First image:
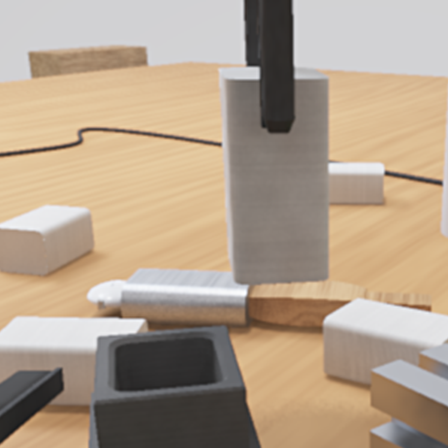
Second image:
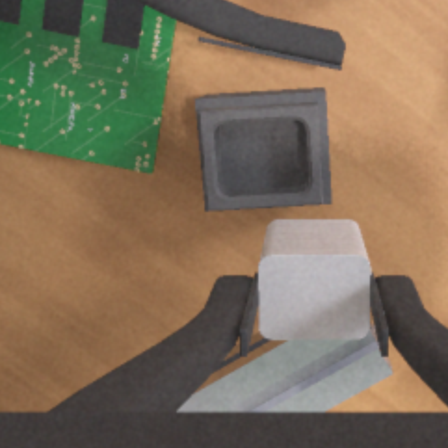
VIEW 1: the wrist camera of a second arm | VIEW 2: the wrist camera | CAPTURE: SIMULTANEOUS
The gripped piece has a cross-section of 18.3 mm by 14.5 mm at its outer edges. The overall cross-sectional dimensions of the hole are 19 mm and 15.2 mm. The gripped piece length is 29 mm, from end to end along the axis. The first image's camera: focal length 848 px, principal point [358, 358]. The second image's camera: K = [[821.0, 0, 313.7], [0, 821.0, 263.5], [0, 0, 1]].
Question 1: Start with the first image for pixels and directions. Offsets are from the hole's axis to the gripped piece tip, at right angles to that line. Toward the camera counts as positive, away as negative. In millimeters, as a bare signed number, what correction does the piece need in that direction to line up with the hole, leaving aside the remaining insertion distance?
11.1
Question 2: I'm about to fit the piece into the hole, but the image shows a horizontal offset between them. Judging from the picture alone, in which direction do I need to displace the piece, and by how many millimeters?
Left, 17.5 mm.
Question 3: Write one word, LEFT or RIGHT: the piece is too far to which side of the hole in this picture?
RIGHT
